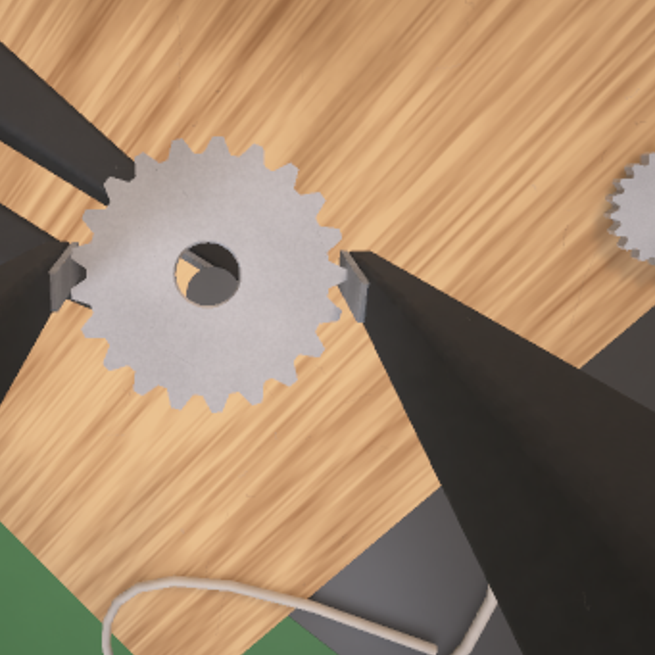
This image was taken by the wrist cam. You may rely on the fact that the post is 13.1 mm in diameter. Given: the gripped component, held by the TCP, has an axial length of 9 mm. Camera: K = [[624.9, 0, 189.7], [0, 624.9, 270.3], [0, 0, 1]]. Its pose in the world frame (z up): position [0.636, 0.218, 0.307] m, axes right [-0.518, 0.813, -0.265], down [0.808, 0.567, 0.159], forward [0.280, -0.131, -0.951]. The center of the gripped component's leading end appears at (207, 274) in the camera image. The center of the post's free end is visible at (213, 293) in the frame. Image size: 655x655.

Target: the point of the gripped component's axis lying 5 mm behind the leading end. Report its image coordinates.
(207, 274)
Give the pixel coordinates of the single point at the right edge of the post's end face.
(240, 293)
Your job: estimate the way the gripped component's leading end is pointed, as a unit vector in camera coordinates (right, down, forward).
[0.04, 0.00, 1.00]
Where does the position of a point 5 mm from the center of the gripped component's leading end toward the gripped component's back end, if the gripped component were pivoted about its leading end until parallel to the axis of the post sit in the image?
(208, 269)
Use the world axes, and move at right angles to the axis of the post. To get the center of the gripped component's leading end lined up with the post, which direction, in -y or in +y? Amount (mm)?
+y, 1.9 mm
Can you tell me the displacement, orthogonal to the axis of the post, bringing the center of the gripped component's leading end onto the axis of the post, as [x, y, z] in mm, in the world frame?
[-0.1, 1.9, -0.1]
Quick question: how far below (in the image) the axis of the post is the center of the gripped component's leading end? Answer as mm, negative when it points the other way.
-1.0
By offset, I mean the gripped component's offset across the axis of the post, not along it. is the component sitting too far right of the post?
no
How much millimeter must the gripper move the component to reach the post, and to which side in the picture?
1.7 mm to the right
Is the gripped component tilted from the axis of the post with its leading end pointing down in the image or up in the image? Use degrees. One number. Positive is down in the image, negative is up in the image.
-12.1
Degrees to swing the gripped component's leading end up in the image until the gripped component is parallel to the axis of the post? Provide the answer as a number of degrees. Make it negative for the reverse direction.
-12.1
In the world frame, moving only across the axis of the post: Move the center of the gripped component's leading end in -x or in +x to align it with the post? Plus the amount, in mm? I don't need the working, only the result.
-x, 0.1 mm
